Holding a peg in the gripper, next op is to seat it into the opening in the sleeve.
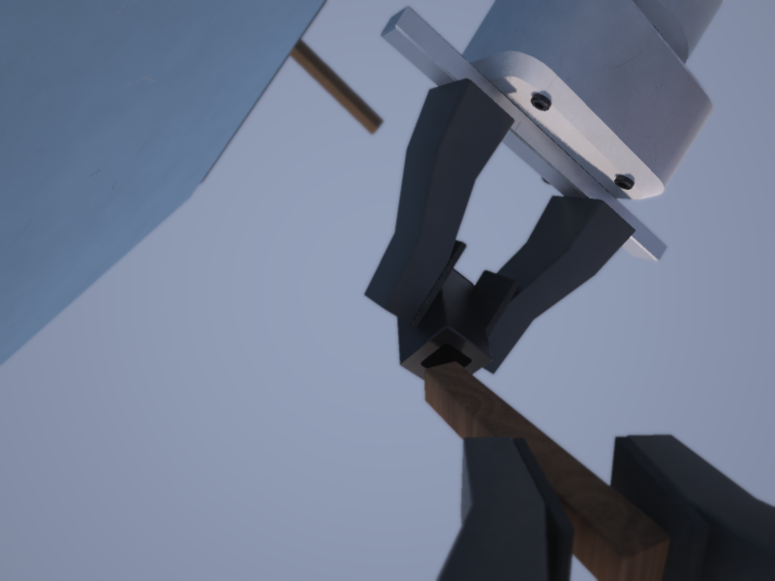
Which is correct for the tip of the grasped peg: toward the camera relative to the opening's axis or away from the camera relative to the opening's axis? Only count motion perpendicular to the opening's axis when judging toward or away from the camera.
away

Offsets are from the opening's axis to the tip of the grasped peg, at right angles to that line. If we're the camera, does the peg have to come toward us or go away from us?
toward us

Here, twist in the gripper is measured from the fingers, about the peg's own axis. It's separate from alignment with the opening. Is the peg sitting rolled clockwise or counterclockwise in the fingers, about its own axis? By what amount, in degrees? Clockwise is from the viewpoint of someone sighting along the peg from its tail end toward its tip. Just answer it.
3 degrees counterclockwise
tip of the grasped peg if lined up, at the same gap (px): (448, 374)
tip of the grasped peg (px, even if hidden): (440, 380)

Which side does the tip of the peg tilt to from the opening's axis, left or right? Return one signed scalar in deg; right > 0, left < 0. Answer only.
-25

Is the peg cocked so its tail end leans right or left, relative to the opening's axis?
right
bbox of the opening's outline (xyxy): [419, 342, 473, 380]

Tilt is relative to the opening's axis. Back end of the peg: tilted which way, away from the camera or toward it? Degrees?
Toward the camera, 15°

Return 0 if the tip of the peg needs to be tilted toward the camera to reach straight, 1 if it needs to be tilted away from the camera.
0
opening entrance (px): (446, 362)
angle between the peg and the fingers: 22 degrees
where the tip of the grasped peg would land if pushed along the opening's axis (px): (438, 368)

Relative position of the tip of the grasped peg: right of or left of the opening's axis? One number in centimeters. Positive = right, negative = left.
-0.22

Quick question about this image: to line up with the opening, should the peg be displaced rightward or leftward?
It should be displaced rightward.
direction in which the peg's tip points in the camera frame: [-0.39, -0.29, 0.87]
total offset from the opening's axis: 0.29 cm
